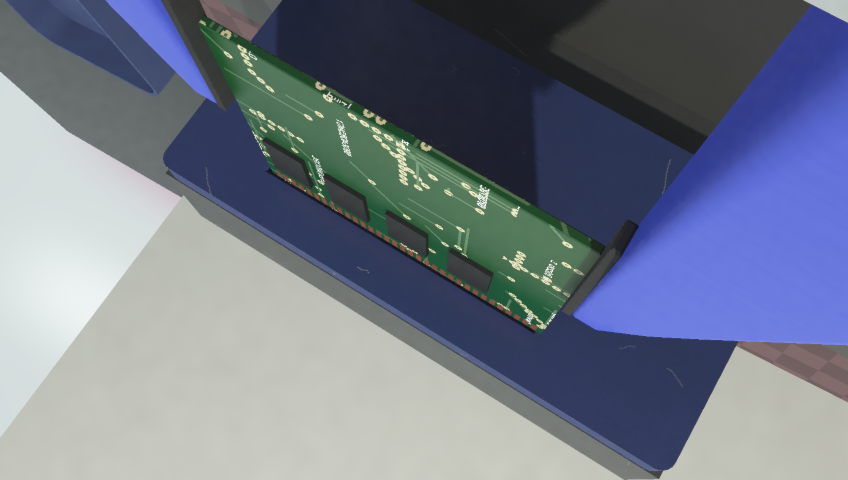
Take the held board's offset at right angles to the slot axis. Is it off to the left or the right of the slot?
right

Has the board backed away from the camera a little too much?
No
